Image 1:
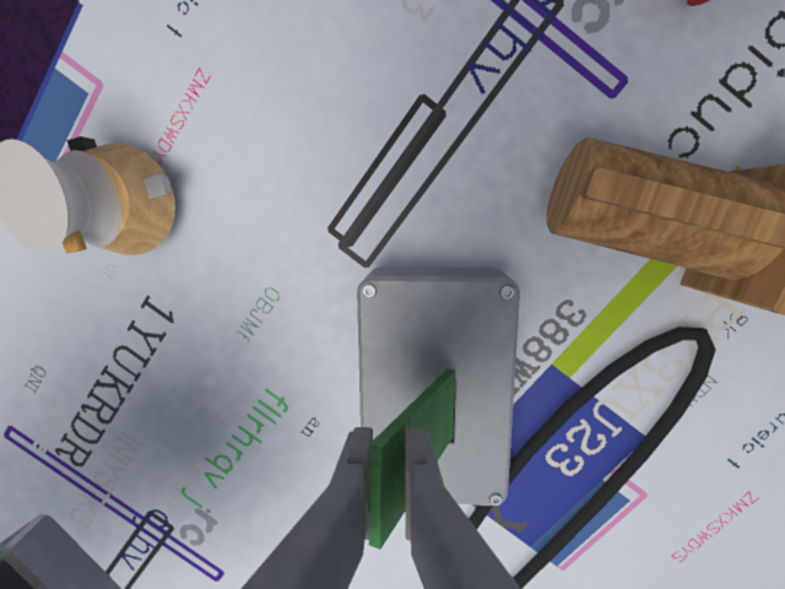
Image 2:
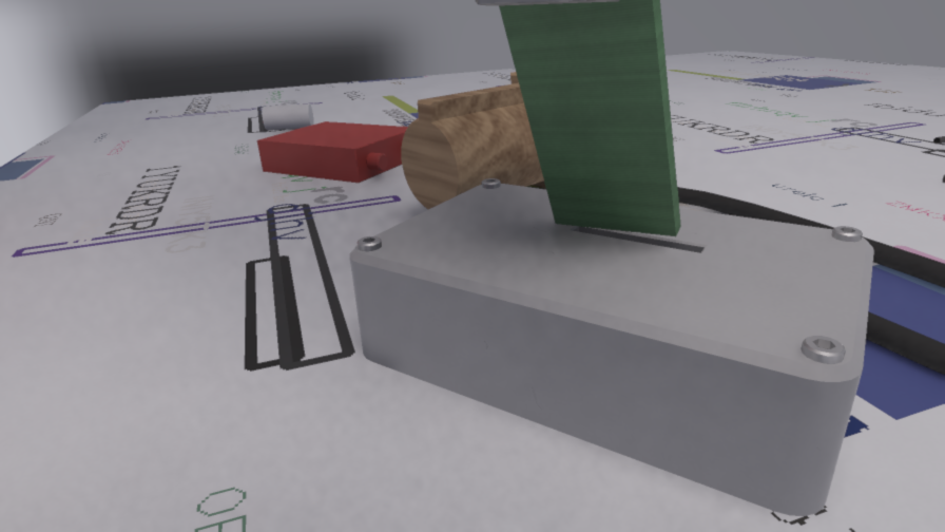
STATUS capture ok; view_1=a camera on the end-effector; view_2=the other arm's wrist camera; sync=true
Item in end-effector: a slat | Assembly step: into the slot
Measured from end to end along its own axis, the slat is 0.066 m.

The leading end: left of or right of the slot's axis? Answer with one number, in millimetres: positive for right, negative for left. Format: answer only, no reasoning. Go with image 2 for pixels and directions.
-4.7
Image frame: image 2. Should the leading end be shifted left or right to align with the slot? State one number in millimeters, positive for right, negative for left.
4.7
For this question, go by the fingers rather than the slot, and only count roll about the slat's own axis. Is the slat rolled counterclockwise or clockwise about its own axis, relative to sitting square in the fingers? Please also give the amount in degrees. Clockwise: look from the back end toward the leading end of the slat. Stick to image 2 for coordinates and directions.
1° clockwise
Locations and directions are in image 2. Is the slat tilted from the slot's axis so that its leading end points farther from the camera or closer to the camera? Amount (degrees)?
18° farther
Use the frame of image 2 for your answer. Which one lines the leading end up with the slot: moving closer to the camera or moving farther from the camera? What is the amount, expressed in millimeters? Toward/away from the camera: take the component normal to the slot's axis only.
1.4 mm closer
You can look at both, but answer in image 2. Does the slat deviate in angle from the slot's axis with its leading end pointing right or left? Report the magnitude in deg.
10° right
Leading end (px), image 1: (450, 403)
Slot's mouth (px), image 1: (450, 411)
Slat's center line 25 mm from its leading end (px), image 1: (429, 429)
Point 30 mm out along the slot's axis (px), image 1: (454, 455)
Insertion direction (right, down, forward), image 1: [0.09, -0.21, 0.97]
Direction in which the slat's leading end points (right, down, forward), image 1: [0.43, -0.12, 0.90]
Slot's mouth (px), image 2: (635, 237)
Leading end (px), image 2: (615, 225)
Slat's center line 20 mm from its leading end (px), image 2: (601, 151)
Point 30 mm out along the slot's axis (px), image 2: (645, 103)
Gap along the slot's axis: 2.1 mm
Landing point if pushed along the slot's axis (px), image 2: (614, 234)
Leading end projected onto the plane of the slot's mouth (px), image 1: (449, 400)
